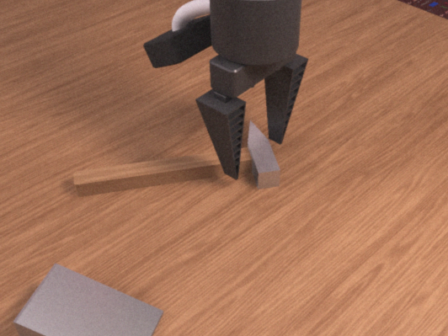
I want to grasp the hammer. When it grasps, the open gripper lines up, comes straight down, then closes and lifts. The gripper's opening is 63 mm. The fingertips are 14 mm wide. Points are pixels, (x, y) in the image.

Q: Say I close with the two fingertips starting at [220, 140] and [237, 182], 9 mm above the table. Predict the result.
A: It's held firmly, and lifts cleanly.
